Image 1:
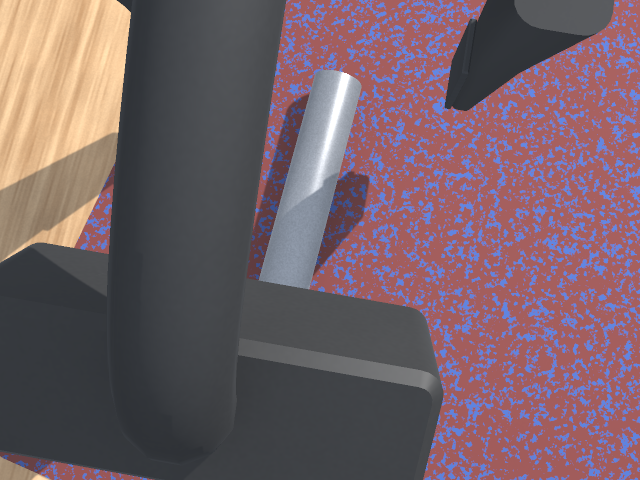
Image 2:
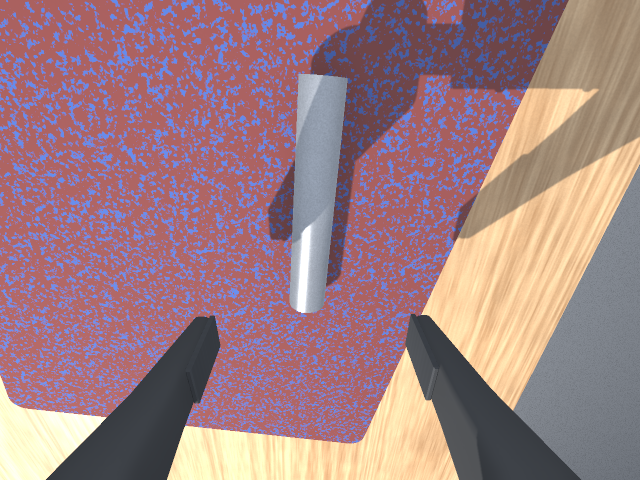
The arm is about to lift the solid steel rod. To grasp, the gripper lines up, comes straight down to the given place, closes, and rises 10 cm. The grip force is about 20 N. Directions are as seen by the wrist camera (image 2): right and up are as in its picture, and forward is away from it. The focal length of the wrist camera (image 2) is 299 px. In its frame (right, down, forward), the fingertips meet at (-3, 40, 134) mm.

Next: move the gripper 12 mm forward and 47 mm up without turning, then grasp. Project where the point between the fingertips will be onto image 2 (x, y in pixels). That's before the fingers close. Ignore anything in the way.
(313, 225)

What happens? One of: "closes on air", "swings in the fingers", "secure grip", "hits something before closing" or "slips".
secure grip

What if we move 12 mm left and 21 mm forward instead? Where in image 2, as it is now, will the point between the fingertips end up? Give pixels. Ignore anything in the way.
(291, 317)

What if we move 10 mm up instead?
(313, 307)

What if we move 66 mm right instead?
(460, 329)

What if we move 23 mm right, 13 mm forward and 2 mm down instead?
(359, 325)

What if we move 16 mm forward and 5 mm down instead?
(314, 330)
